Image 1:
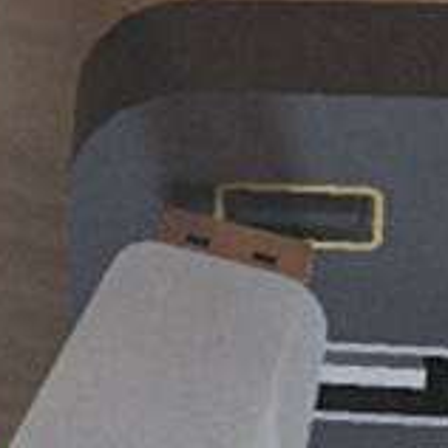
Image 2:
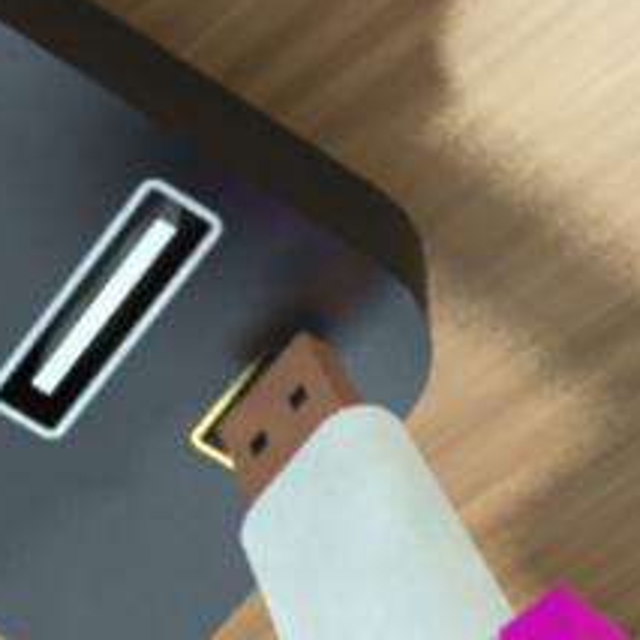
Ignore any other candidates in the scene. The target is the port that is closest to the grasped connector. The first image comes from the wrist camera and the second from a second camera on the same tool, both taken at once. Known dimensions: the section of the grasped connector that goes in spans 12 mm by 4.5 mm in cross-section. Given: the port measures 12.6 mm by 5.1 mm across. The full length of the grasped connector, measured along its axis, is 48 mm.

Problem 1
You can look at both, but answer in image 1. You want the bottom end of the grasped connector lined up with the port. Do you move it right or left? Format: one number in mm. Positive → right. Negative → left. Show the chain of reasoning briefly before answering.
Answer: Tip at (237, 250), port at (298, 215)
Gap along the axis ≈ 3.3 mm
Pushed straight in, it lands at (235, 222)
Its miss has a component of 63.3 px left
Scale that way ≈ 12.02 px/mm
Offset = 63.3 / 12.02 = 5.3 mm
Answer: 5.3

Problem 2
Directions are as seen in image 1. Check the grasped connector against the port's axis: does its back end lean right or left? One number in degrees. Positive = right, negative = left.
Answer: -9

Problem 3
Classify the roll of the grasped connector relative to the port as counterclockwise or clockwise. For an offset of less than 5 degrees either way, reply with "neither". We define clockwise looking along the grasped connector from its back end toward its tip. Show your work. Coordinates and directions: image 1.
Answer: Across its tip, its midline runs from (165, 231) to (310, 269)
Matched to the port, that would run from (165, 239) to (311, 260)
So it's rolled about 7° clockwise
Answer: clockwise

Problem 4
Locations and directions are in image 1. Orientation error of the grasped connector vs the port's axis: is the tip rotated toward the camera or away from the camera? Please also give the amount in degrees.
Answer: away, 20 degrees
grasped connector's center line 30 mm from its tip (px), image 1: (172, 426)
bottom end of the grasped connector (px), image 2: (276, 388)
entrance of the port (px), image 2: (255, 408)
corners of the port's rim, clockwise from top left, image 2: (271, 349), (315, 377), (240, 465), (196, 439)
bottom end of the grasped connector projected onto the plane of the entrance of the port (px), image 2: (278, 365)

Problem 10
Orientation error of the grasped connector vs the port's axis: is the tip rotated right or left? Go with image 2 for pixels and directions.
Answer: left

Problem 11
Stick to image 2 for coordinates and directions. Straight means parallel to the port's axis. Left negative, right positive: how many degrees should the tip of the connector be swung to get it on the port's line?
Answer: 22°

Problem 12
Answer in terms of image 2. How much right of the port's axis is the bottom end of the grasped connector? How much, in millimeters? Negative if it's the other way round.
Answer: 1.7

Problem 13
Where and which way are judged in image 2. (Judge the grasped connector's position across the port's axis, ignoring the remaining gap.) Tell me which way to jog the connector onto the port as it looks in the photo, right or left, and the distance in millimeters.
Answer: Left, 1.7 millimeters
